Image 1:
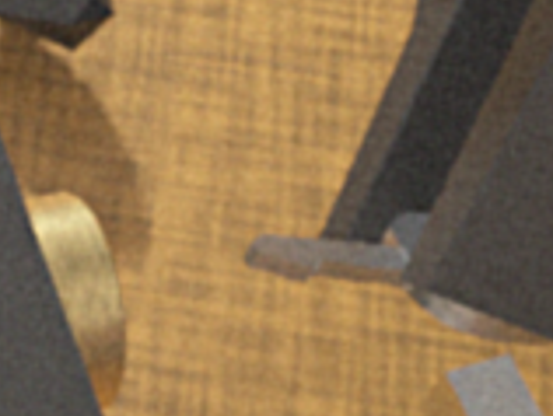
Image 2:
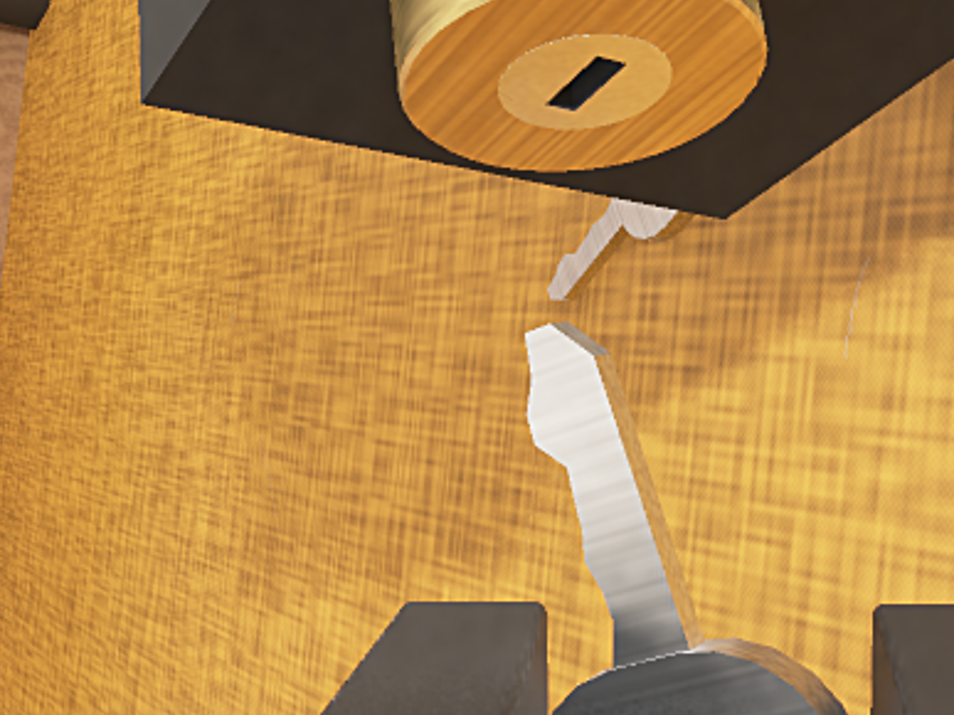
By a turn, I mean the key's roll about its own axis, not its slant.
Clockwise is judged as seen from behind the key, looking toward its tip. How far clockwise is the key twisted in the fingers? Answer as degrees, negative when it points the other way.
-25
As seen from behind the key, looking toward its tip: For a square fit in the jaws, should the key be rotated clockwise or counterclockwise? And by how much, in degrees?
25° clockwise
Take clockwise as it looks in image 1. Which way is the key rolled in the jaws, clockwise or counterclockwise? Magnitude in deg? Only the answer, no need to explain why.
25° clockwise
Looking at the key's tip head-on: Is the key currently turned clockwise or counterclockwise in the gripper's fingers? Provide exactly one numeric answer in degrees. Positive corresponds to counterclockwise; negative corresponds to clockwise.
-25
